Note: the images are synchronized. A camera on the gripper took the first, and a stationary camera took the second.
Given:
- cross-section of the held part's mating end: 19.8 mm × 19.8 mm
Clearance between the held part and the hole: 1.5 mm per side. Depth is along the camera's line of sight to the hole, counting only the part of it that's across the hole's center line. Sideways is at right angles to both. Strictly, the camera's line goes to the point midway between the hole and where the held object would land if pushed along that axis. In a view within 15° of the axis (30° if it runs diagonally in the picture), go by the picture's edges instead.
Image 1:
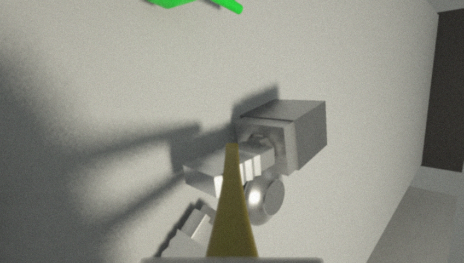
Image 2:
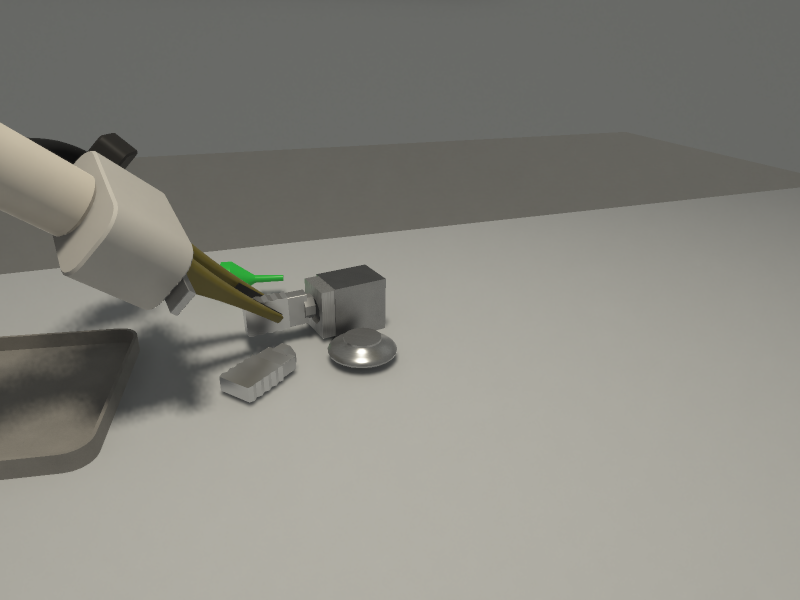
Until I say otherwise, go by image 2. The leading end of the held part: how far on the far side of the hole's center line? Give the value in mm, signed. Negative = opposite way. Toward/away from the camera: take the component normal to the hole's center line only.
-1.9
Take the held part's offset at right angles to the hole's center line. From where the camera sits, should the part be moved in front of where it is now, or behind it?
behind
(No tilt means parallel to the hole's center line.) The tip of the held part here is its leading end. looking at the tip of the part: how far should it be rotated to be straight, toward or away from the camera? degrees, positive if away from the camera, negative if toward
+5.7°
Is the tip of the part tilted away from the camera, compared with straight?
No
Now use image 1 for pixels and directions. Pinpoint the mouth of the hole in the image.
(258, 148)
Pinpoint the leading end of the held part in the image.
(263, 149)
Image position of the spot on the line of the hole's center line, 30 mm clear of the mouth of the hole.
(231, 166)
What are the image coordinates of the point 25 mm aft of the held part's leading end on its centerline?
(239, 160)
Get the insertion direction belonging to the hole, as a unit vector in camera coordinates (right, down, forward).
[0.67, -0.35, 0.66]
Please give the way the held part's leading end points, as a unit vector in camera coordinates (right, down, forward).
[0.70, -0.25, 0.67]
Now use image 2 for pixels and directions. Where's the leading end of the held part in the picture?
(312, 304)
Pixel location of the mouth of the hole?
(314, 310)
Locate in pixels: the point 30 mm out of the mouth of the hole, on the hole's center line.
(282, 317)
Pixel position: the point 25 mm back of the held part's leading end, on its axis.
(284, 310)
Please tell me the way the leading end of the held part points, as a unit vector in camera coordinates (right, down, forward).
[0.90, -0.19, 0.39]
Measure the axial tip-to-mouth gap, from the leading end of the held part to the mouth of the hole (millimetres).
1.2
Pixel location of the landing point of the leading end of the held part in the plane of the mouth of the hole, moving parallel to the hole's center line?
(313, 304)
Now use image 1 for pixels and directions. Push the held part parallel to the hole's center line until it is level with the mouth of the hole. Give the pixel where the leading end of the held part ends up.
(264, 148)
